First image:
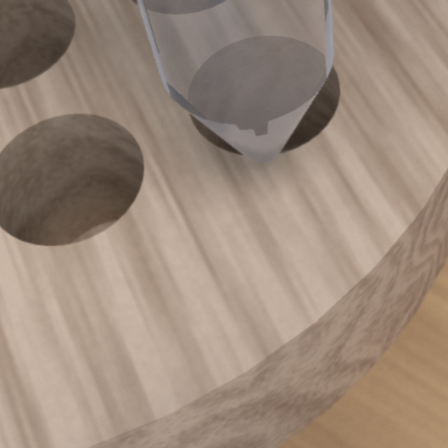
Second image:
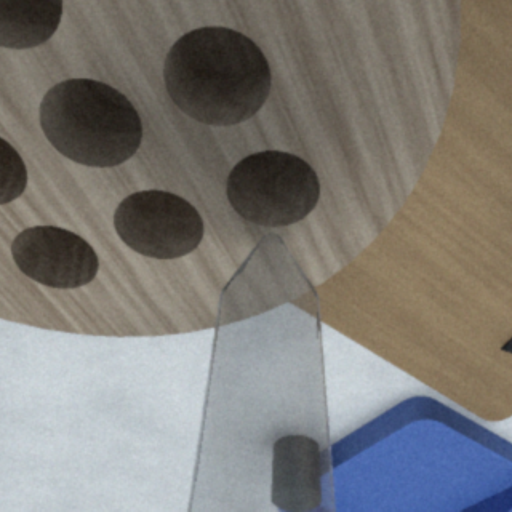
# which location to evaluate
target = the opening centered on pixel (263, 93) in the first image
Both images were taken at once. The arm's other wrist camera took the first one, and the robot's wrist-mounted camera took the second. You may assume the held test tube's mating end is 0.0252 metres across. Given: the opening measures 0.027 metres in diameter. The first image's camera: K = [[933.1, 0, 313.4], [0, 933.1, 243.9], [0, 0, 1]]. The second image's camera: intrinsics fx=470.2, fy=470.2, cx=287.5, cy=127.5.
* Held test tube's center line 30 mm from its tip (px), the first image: (239, 17)
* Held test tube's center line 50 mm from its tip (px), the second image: (265, 415)
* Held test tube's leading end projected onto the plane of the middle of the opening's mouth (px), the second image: (272, 230)
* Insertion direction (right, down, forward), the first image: [0.07, 0.50, 0.86]
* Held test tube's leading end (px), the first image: (262, 146)
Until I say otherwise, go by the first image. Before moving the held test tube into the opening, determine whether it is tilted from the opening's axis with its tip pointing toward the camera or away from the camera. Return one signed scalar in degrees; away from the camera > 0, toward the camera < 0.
0
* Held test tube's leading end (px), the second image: (271, 241)
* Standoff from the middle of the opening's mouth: 4.6 mm
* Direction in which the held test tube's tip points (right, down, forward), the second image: [-0.01, -0.49, 0.87]
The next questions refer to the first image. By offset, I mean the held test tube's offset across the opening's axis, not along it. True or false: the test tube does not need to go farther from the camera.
False
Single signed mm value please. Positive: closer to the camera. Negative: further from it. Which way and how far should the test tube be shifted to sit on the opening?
-14.8
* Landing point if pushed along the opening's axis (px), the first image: (265, 163)
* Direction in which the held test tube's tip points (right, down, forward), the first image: [0.05, 0.50, 0.87]
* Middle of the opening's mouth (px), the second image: (273, 190)
